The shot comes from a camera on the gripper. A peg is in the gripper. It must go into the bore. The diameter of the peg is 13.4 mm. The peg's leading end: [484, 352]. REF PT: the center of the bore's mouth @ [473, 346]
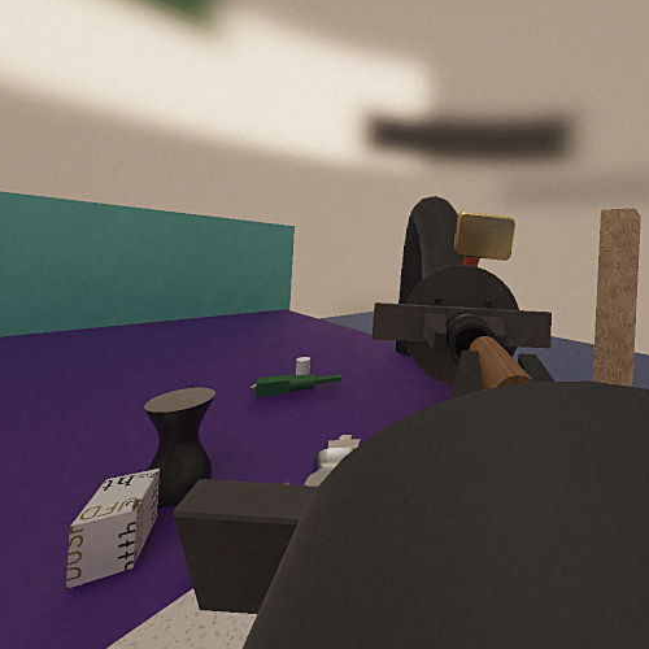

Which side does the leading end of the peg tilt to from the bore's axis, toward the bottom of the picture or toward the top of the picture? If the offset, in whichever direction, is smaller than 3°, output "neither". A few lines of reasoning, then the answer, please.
Leading end at [484, 352]
30 mm back along its center line: [501, 376]
If it were straight, that would be at [497, 375]
The difference has a component of 1.3 px toward the bottom of the picture
At about 3.18 px/mm, that's 1.3 / 3.18 = 0.4 mm
Its back end leans asin(0.4 / 30) = 1° that way, so its leading end points toward the top of the picture
Answer: neither
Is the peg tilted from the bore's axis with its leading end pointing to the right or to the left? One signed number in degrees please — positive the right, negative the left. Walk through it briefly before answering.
Leading end at [484, 352]
30 mm back along its center line: [501, 376]
If it were straight, that would be at [497, 375]
The difference has a component of 3.2 px to the right
At about 3.09 px/mm, that's 3.2 / 3.09 = 1.0 mm
Its back end leans asin(1.0 / 30) = 2° that way, so its leading end points to the left
Answer: -2
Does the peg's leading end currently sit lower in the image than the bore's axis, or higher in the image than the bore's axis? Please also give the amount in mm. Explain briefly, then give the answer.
Leading end at [484, 352], bore at [473, 346]
Gap along the axis ≈ 6.7 mm
Pushed straight in, it lands at [482, 348]
Its miss has a component of 1.7 px toward the bottom of the picture
Scale that way ≈ 2.3 px/mm
Offset = 1.7 / 2.3 = 0.7 mm
Answer: Lower, 0.7 mm
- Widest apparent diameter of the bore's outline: 37 px
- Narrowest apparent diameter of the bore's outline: 36 px
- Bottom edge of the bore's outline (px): [473, 365]
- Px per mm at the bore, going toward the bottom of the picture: 2.3
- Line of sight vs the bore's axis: 14°
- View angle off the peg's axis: 17°
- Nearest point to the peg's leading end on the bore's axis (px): [474, 350]
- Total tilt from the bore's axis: 2°
